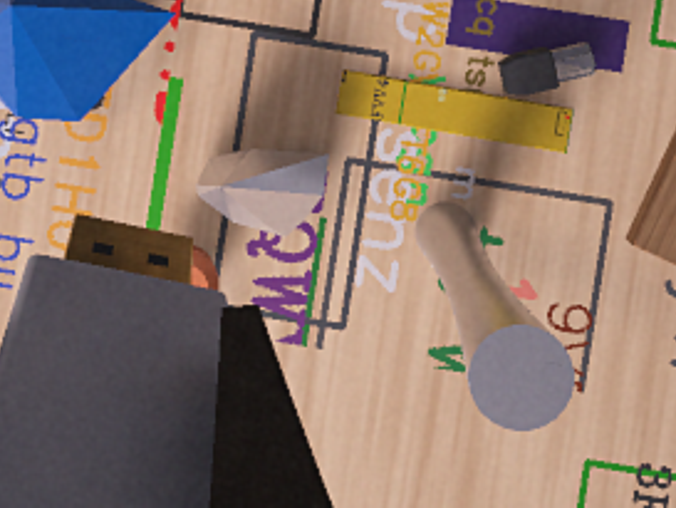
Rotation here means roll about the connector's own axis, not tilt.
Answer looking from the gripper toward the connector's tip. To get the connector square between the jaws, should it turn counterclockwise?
yes
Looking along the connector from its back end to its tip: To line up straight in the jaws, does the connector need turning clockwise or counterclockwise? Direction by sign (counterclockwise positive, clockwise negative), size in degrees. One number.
19
